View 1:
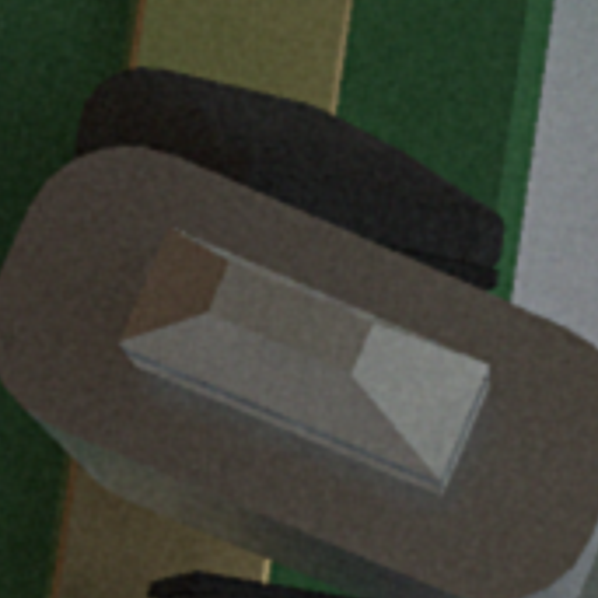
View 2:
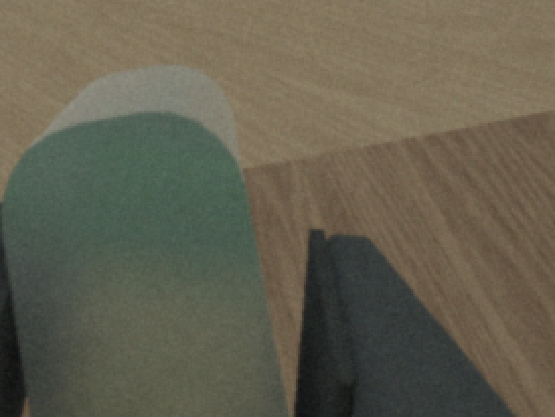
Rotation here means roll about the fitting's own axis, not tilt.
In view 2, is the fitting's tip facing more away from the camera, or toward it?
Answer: Away
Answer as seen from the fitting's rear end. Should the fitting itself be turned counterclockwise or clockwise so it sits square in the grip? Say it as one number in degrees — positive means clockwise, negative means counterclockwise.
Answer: 14
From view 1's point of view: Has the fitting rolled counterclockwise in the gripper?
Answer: No
